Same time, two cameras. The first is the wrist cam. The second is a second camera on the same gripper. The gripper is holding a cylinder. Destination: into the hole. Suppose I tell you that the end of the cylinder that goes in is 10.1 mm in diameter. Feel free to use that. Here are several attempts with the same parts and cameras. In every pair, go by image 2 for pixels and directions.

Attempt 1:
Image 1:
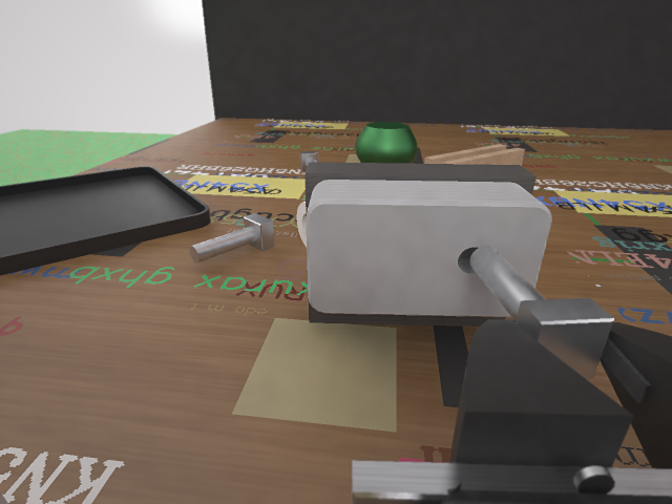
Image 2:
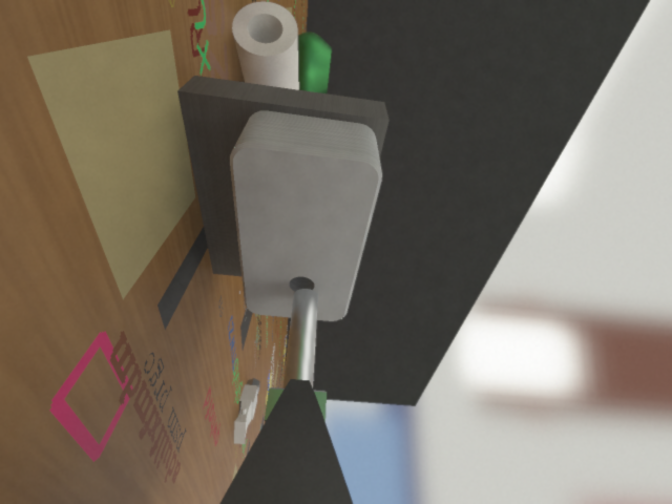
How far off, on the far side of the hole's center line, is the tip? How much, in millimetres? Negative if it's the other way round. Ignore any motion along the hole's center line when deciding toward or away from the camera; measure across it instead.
+2.7
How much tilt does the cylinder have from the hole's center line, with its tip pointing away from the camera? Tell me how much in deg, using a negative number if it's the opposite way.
-6.3
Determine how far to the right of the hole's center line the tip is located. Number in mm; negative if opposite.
+2.2
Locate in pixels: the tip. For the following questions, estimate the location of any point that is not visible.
(306, 295)
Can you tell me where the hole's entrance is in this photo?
(301, 285)

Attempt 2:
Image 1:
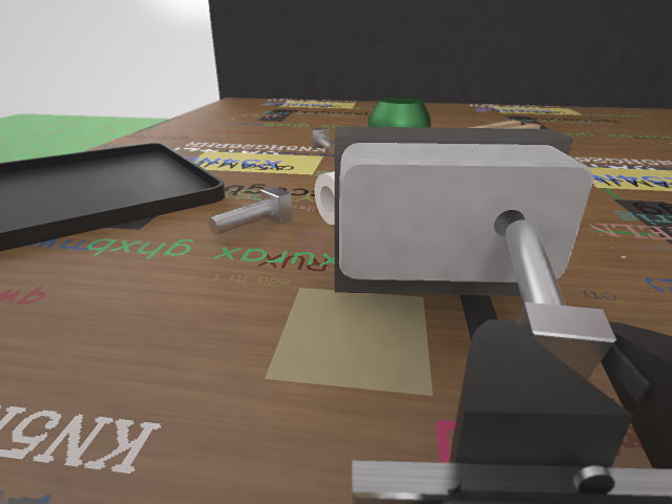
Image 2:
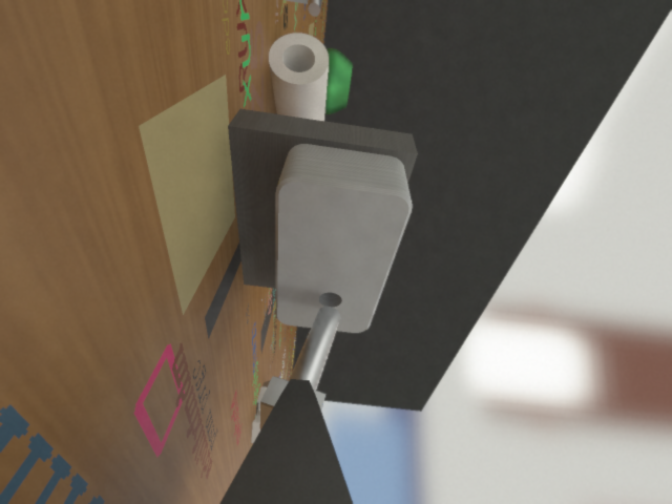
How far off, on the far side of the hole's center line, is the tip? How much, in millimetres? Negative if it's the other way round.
+1.4
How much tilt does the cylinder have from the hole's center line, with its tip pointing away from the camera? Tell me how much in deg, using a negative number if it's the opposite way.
+7.7
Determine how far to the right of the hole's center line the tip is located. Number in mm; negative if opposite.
+0.1
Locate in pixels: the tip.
(329, 314)
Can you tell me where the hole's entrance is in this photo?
(330, 300)

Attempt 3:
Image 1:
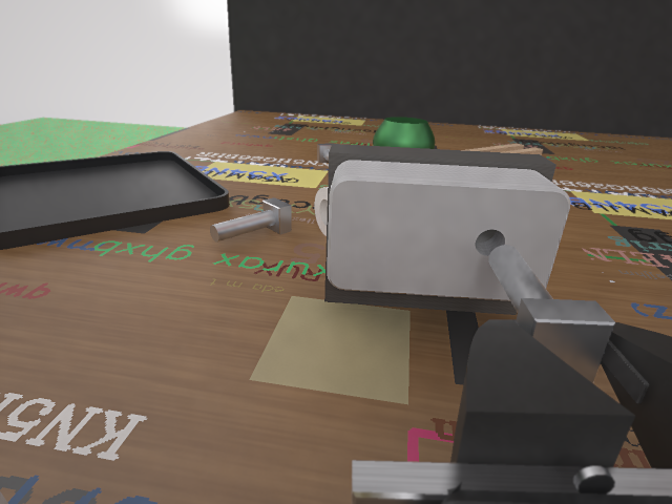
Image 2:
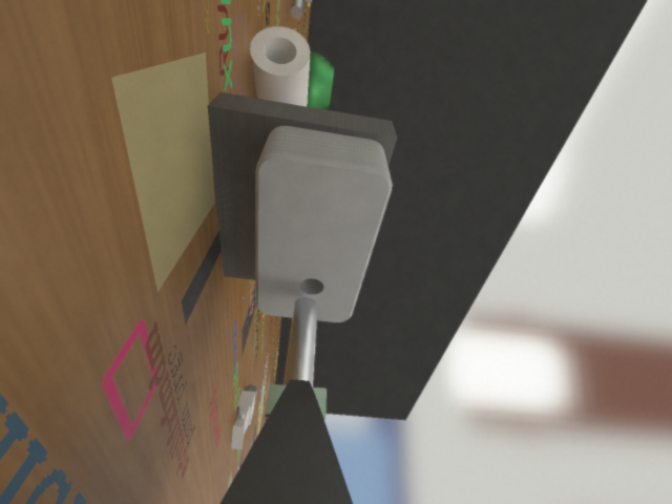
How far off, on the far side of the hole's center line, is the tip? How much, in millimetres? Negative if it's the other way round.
+2.7
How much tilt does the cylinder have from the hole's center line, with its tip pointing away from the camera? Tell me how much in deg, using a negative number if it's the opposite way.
0.0
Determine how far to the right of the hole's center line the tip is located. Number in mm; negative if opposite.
-1.8
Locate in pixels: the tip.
(306, 305)
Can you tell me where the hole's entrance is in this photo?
(311, 286)

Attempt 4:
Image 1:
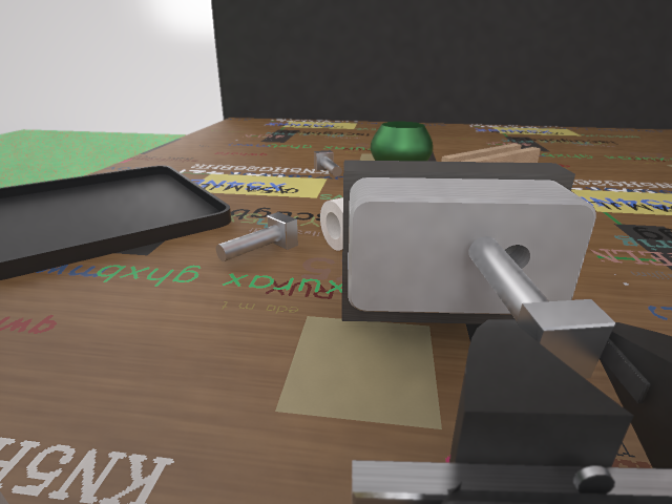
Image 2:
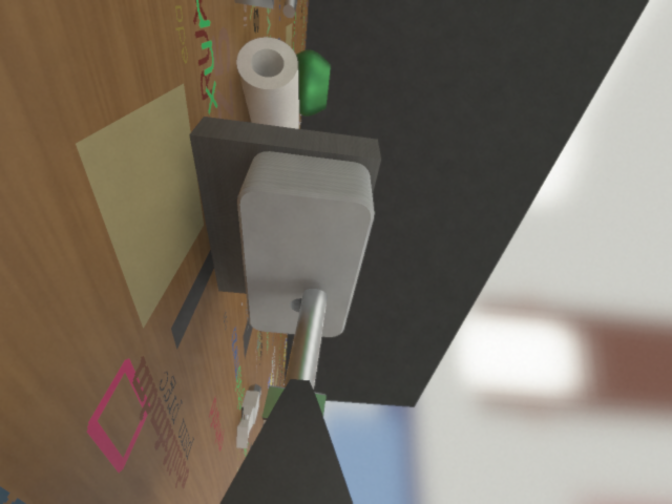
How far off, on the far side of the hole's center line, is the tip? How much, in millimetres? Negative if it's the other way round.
-13.0
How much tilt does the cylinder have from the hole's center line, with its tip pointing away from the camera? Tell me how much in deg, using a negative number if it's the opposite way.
-7.6
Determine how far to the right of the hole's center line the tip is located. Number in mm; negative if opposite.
+5.3
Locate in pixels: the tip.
(315, 295)
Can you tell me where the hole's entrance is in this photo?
(301, 305)
